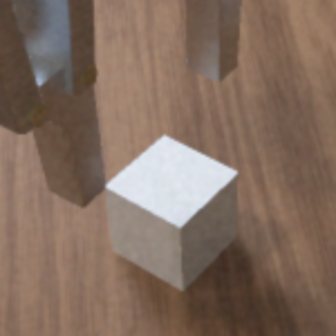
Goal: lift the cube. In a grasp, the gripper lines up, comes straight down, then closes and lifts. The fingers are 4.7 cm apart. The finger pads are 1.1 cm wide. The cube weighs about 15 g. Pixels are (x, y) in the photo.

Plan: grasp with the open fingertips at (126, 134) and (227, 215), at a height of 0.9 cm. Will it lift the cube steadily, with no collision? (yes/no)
no
